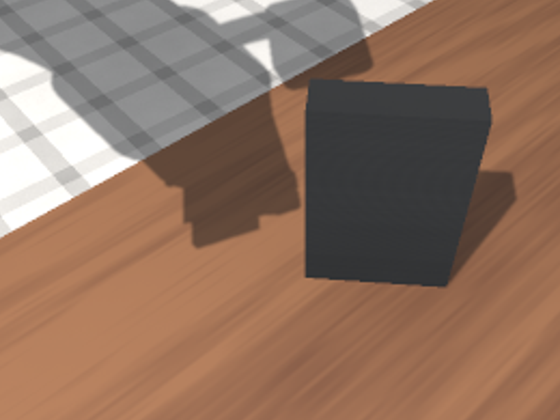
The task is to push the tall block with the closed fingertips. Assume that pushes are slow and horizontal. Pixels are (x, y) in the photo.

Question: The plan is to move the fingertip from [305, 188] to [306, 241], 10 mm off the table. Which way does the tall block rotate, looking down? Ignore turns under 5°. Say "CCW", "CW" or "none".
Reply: CCW

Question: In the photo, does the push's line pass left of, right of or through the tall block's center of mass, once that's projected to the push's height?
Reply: Left of it

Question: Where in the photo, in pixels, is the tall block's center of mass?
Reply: [385, 194]

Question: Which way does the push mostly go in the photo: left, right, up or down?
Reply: down
